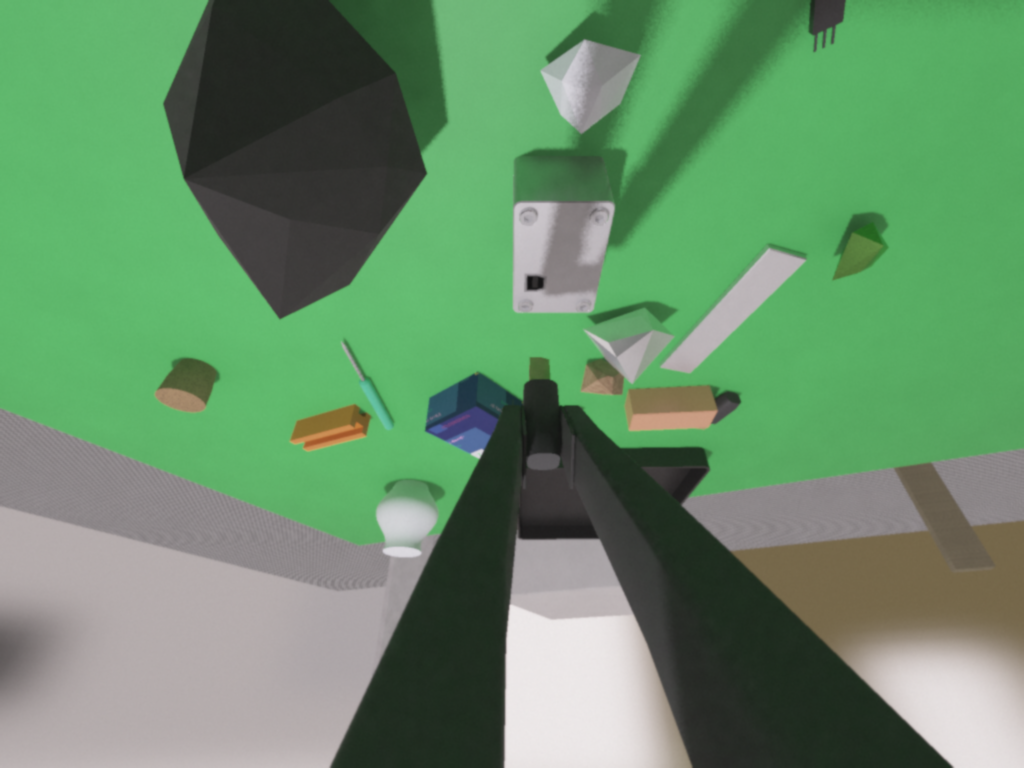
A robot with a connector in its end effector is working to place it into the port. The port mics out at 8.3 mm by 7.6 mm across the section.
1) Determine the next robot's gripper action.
It's lined up and straight, so push it straight in.
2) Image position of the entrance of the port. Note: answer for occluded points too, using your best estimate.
(535, 282)
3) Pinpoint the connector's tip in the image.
(539, 363)
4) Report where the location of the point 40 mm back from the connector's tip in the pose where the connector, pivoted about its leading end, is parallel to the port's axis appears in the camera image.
(543, 461)
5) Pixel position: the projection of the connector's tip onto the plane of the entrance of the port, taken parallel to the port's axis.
(535, 283)
